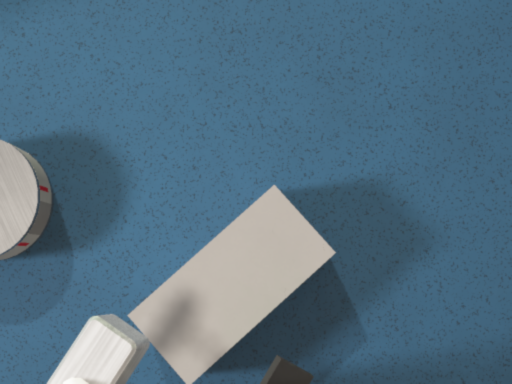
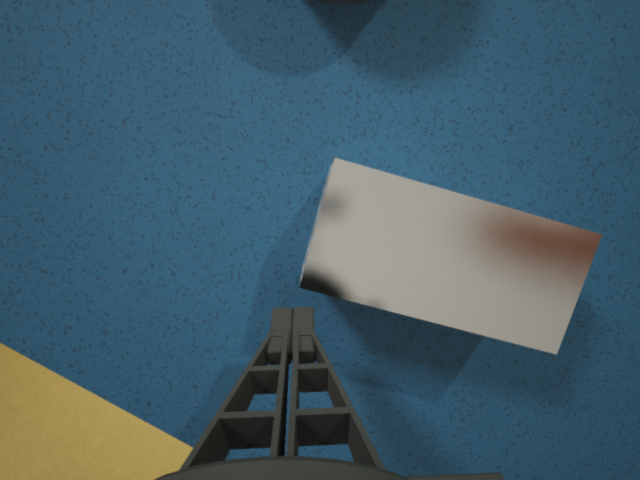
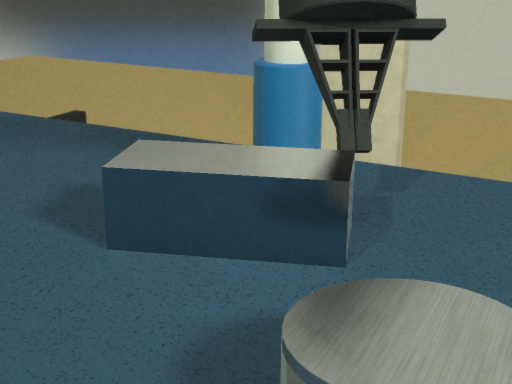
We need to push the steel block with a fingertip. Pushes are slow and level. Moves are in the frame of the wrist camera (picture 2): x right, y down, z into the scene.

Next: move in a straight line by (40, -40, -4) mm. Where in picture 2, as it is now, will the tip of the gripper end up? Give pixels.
(380, 228)

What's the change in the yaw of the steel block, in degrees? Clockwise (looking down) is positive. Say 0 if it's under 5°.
28
